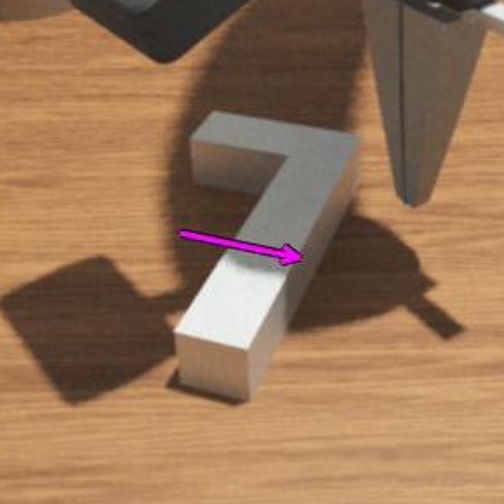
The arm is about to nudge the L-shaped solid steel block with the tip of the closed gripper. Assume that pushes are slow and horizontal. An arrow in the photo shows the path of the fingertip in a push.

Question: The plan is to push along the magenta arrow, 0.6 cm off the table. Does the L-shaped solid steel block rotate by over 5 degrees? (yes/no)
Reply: yes
